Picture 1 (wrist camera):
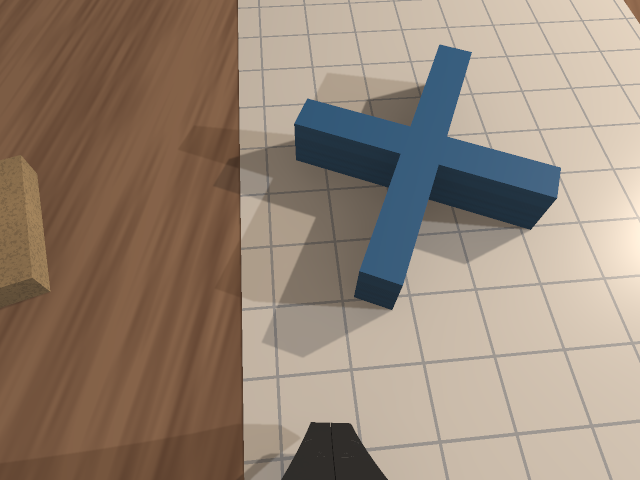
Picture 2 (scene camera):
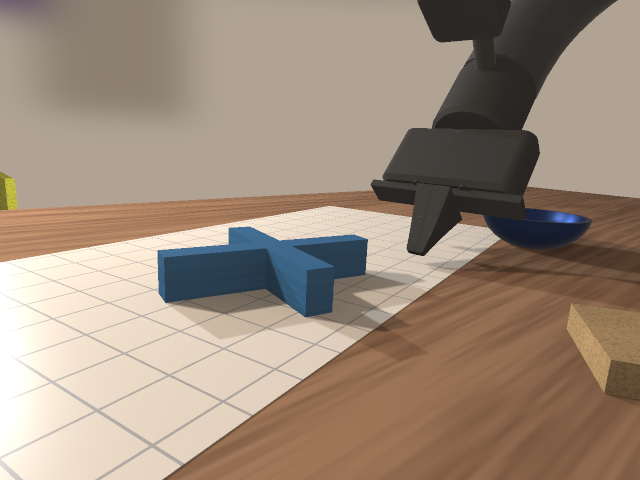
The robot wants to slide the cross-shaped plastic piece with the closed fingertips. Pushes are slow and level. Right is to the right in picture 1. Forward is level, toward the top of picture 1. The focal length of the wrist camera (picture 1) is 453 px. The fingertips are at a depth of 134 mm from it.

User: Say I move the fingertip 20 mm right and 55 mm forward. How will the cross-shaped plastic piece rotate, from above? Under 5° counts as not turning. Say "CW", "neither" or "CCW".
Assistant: neither
